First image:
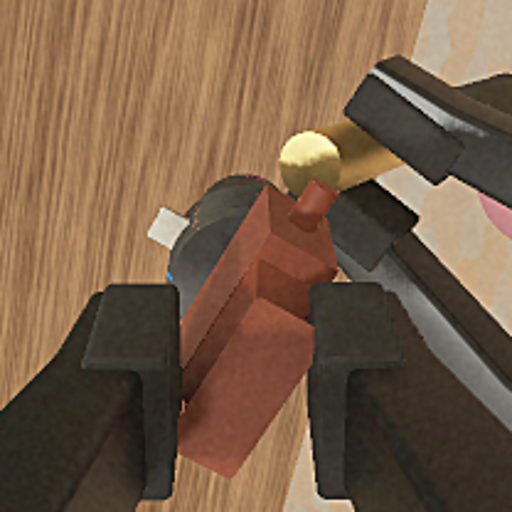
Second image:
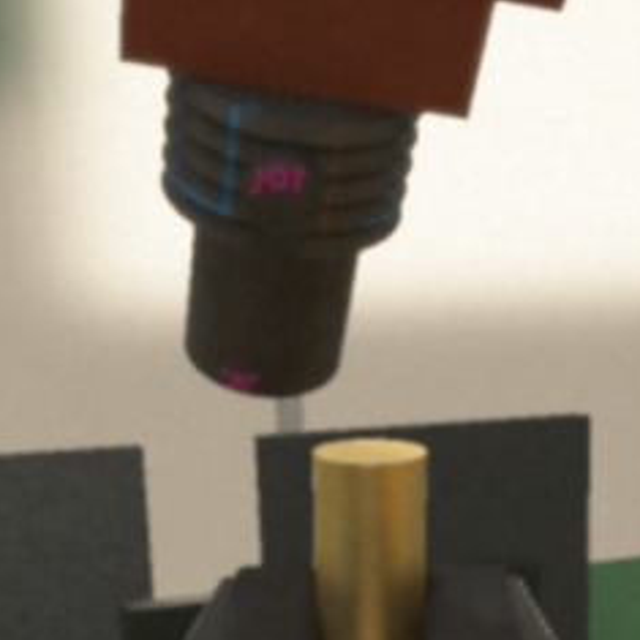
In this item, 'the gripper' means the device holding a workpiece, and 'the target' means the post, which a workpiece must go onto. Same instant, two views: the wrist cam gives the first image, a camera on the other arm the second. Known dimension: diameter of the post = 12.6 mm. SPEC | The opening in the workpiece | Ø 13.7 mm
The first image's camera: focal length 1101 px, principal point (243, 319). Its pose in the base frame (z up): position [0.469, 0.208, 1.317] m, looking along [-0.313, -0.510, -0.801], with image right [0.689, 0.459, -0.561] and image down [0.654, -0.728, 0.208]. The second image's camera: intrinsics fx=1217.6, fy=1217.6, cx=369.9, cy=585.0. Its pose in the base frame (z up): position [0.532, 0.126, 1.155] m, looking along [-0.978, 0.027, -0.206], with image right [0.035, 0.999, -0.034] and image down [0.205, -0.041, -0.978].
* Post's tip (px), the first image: (310, 166)
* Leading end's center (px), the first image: (243, 219)
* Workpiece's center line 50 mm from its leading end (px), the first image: (244, 333)
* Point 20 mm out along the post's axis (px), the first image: (261, 184)
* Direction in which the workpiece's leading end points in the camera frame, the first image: [0.00, -0.40, 0.92]
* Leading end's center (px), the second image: (262, 352)
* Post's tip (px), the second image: (369, 451)
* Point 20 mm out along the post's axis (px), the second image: (369, 266)
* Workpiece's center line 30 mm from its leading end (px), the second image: (296, 85)
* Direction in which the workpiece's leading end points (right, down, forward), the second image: [-0.17, 0.69, 0.70]
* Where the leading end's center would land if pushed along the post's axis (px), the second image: (265, 448)
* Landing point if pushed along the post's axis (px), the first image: (269, 209)
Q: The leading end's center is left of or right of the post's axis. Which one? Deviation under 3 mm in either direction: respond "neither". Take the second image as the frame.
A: Left
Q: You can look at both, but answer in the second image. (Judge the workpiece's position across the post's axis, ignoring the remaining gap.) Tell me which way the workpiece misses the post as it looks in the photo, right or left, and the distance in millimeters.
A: Left, 11.7 millimeters
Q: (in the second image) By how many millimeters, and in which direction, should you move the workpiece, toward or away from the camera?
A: 2.4 mm toward the camera
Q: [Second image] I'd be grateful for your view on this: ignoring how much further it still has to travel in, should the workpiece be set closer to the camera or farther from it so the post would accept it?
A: closer
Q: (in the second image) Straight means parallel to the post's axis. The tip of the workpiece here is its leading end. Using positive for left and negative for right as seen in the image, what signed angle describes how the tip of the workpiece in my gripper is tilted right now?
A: 9°
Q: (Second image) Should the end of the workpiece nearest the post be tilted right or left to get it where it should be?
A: right
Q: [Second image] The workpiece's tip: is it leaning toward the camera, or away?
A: away
